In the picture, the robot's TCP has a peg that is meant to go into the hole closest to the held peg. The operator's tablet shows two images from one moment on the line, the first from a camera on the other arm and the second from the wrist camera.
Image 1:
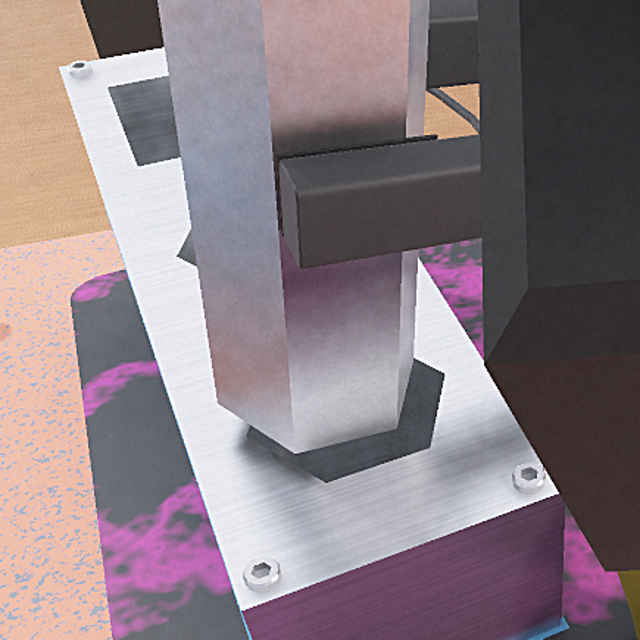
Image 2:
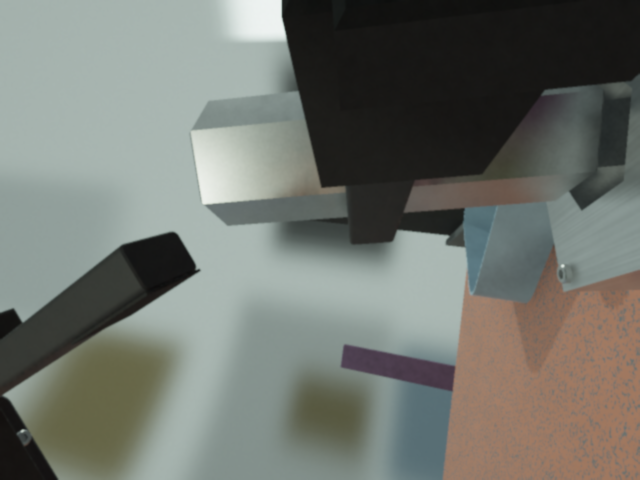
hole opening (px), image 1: (349, 404)
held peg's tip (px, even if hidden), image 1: (319, 384)
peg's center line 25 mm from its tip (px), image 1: (315, 292)
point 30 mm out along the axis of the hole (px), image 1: (328, 295)
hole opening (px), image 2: (586, 137)
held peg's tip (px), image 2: (562, 134)
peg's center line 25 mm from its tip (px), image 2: (480, 142)
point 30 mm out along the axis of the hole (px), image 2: (478, 149)
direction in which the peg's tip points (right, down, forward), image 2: [0.99, -0.07, -0.09]
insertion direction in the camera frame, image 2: [0.98, -0.06, -0.20]
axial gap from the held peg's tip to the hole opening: 3.8 mm
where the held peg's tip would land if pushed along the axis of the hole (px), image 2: (576, 132)
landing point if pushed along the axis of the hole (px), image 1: (322, 396)

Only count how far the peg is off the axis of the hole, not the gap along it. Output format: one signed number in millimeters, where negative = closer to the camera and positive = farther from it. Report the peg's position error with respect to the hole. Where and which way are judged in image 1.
3.7

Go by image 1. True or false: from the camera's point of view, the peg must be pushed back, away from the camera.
False

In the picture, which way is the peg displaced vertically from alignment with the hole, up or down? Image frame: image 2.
Up

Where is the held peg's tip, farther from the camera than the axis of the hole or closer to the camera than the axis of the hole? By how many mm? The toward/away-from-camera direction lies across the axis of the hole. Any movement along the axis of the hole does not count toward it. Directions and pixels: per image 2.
6.1 mm farther

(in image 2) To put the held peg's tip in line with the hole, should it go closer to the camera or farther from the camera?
closer
